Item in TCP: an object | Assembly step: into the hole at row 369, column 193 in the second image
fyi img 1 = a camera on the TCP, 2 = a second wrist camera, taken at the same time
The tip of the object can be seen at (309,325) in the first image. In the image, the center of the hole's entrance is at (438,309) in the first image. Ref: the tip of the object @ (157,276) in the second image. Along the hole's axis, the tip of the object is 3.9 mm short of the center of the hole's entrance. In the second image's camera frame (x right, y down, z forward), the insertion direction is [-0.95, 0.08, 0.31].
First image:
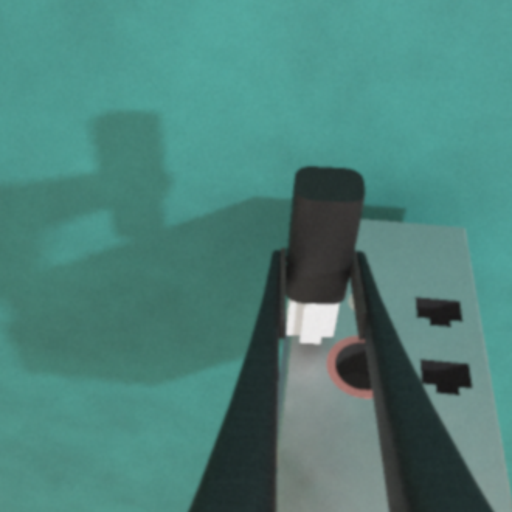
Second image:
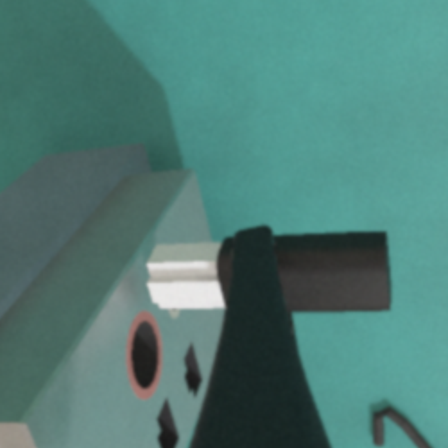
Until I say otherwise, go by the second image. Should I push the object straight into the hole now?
Not yet. Roll the object 5° clockwise, as seen from its back end. Move the object 21 mm down in the image and 30 mm away from the camera. Then slide it straight in.
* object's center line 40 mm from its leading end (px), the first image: (326,209)
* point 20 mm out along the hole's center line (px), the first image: (453,258)
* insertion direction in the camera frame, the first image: [-0.02, 0.74, 0.68]
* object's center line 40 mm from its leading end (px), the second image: (350,271)
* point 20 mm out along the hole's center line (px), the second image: (272,368)
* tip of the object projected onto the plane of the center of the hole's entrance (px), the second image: (140,277)
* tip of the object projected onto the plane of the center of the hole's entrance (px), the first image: (308,335)
